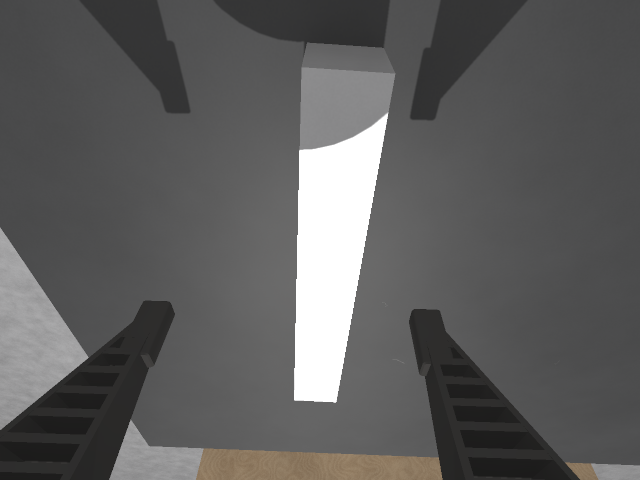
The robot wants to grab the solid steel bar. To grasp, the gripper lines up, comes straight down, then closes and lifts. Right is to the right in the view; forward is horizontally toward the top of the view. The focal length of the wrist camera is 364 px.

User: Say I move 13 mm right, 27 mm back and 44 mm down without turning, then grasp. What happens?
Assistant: It's held firmly, and lifts cleanly.

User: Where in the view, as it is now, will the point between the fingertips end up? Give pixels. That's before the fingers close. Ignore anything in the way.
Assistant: (327, 276)

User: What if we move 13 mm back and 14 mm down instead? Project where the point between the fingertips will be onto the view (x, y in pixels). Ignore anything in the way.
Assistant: (296, 303)

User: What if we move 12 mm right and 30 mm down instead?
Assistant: (326, 254)
